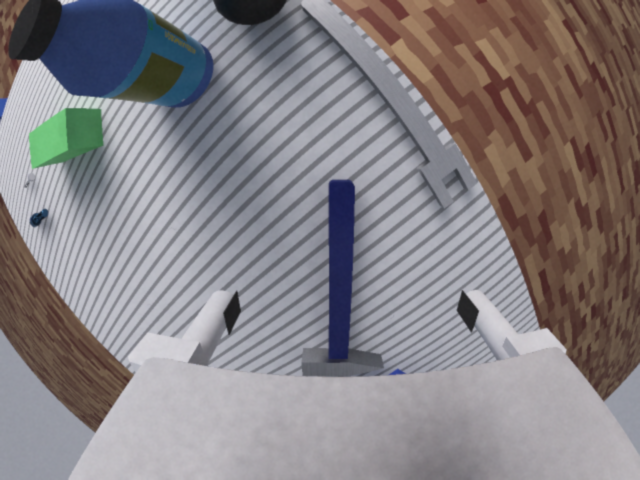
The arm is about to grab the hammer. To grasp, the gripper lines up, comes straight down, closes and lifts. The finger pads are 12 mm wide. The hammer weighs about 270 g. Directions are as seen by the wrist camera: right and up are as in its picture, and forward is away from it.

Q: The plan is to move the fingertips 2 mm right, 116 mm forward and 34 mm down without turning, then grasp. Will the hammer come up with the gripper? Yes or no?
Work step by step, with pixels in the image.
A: Open fingertips: [280, 308] and [397, 309]
Their height above the table: 6 mm
Way in: clear.
The fingers overlap it by 10 mm from their tips.
Width at the pads: 18 mm
Once gripped, the pads press on it head-on.
Weight: about 270 g
Center of mass: [335, 354], 54 mm horizontally from the middle of where it's gripped
The pads can hold that.
Answer: Yes

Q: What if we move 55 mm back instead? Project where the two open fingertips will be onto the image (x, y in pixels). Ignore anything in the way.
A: [186, 341] and [534, 333]

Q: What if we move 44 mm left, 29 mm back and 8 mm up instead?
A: [128, 289] and [392, 302]

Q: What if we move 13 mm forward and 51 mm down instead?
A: [252, 380] and [438, 378]

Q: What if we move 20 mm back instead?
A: [225, 311] and [480, 309]
